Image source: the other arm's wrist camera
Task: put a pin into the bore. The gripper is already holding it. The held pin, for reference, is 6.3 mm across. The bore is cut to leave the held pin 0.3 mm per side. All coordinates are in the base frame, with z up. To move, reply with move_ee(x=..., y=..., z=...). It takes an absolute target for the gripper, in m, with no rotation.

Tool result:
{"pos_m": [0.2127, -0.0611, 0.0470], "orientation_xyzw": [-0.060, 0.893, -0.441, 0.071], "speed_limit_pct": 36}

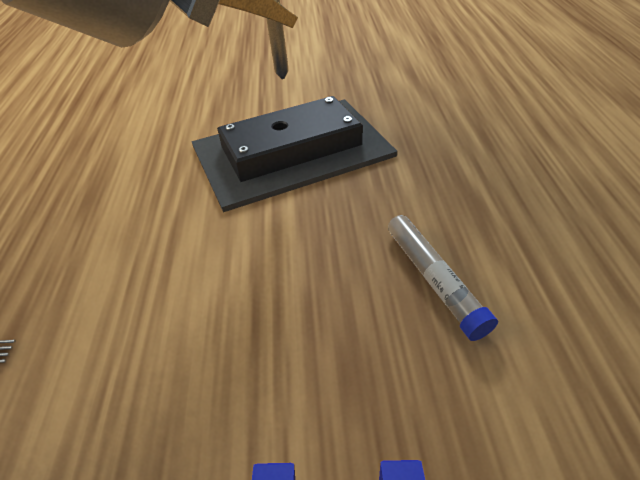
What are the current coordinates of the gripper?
[0.2127, -0.0611, 0.0470]
